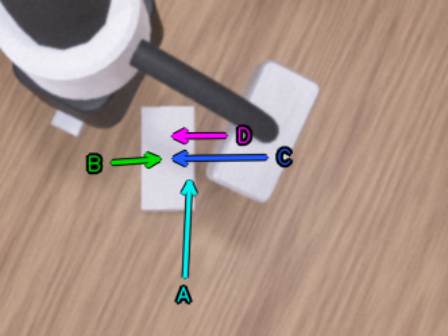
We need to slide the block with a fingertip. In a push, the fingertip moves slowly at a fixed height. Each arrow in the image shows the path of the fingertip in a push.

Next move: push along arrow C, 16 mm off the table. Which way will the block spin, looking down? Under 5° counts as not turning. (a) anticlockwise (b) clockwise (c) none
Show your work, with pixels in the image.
The push goes from [265, 157] to [174, 158].
In the image, it goes mostly left.
The center of mass is at [168, 159].
The push's line passes through the center of mass.
Pushing left, through the center of mass, slides it with almost no turn.
Answer: c
